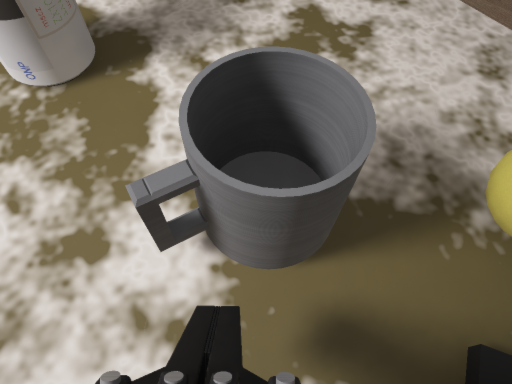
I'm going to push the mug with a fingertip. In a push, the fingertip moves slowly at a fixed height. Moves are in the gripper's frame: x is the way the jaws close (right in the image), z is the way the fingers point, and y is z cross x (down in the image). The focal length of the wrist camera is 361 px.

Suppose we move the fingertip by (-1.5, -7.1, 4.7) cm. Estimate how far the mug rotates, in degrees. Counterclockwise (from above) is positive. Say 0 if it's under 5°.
-35

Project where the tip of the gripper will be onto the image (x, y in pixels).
(198, 155)

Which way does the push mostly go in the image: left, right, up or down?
up

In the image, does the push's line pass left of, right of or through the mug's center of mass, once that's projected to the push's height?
Left of it

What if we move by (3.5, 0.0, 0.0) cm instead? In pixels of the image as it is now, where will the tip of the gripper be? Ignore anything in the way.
(308, 335)

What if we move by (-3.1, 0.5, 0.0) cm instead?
(138, 346)

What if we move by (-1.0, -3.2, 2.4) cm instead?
(201, 241)
